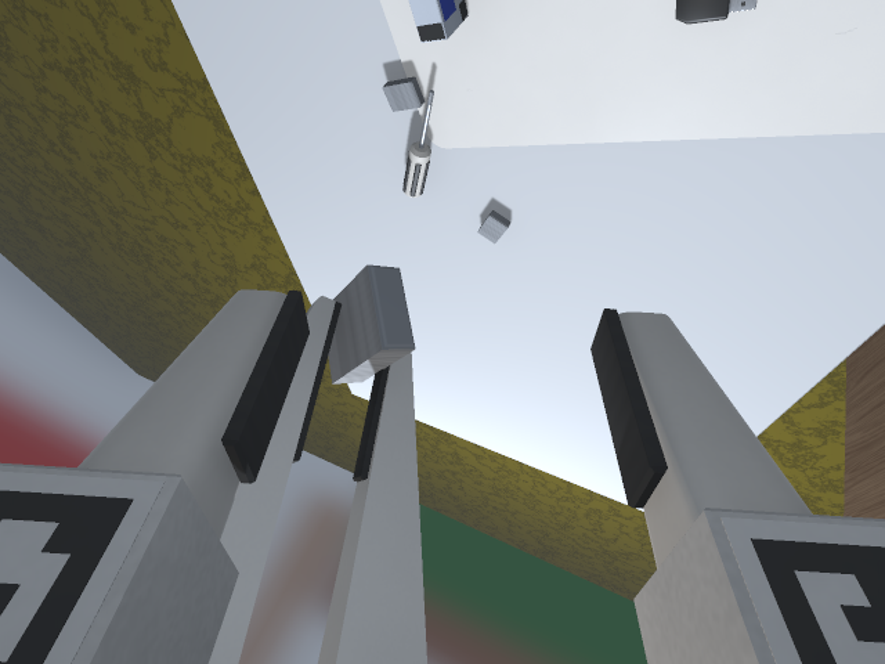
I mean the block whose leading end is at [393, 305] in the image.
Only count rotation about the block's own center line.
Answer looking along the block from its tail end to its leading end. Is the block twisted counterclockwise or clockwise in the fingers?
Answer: clockwise
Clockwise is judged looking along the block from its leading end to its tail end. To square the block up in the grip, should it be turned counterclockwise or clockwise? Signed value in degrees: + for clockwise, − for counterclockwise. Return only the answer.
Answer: 23
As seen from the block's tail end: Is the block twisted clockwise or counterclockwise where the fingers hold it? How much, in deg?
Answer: 23° clockwise
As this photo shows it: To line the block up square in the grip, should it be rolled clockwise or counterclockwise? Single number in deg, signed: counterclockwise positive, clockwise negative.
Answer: -23
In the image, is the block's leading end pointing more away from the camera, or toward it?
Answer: toward
